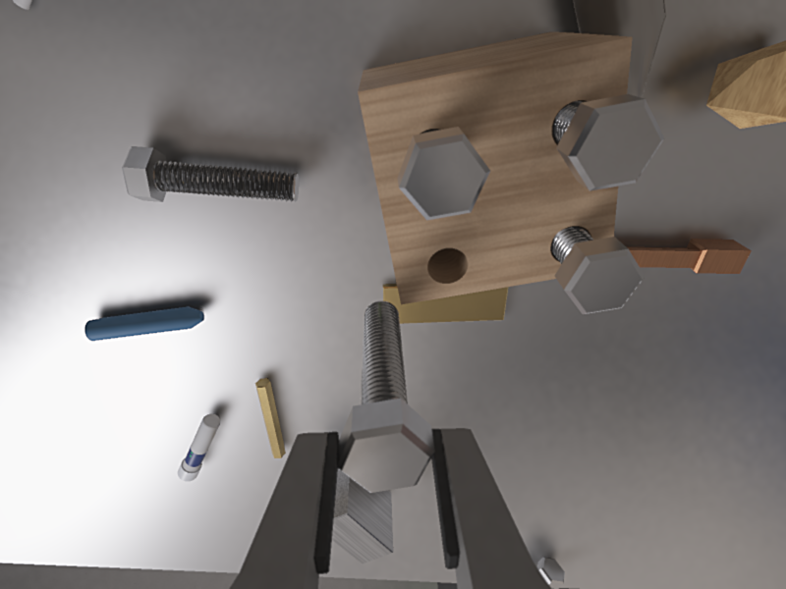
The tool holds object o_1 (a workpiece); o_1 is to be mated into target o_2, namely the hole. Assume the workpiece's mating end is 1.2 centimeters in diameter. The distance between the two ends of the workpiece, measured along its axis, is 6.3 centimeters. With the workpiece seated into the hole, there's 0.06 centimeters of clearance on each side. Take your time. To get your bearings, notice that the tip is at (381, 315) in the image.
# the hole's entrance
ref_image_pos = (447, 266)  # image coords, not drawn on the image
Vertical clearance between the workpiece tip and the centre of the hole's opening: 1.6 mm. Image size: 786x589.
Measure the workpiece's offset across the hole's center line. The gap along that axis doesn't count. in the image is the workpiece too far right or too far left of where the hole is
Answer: too far left

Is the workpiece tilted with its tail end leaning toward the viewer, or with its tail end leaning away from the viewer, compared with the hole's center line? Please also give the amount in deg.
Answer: toward, 4°

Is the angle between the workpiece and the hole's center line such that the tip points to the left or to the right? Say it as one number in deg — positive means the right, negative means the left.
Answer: -1

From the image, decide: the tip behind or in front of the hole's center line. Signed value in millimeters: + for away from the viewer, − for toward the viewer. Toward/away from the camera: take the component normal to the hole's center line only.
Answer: 14

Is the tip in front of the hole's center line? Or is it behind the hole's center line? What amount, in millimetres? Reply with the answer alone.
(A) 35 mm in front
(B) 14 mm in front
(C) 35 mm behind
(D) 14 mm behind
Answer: D

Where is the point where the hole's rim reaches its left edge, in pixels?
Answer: (427, 269)

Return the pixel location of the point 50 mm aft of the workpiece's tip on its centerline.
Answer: (384, 421)

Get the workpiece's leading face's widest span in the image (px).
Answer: 34 px

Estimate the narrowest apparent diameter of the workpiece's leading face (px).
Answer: 29 px

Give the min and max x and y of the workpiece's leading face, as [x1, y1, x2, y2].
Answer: [364, 300, 398, 329]

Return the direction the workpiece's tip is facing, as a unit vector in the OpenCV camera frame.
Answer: [-0.04, -0.46, 0.89]

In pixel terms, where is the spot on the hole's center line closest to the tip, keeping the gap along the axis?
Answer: (448, 268)

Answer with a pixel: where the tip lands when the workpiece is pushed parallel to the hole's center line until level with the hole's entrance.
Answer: (381, 312)
